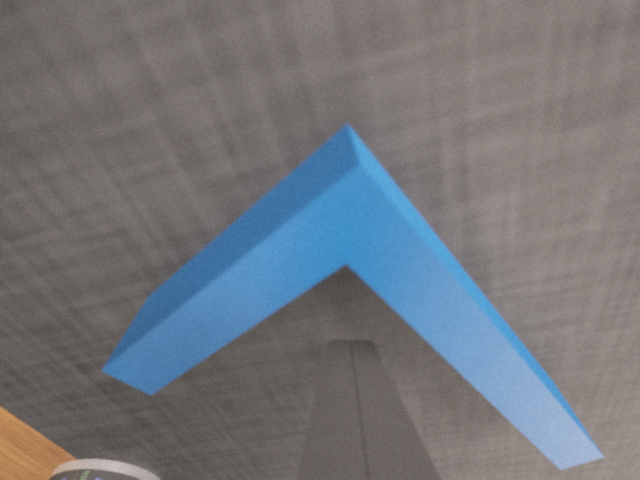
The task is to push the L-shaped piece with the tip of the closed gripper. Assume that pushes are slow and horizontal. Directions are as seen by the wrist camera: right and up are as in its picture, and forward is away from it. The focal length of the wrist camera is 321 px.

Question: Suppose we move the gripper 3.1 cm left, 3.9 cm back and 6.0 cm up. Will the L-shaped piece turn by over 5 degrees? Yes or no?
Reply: Yes

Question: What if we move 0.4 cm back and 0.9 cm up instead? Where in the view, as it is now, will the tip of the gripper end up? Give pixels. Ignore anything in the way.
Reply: (349, 325)
